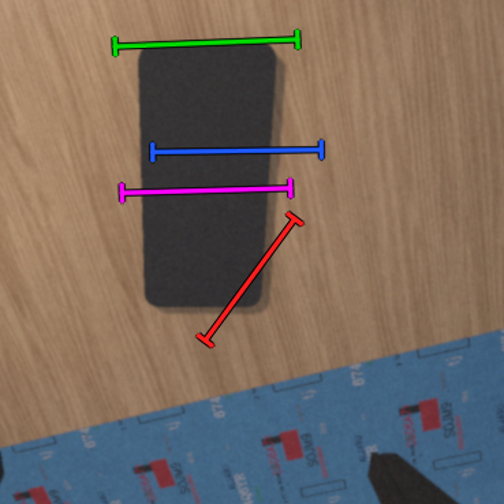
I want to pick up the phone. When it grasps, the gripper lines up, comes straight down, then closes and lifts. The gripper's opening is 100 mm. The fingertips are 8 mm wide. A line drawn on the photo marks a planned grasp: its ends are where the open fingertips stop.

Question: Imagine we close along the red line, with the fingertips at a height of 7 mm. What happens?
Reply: It slips out as the fingers close.
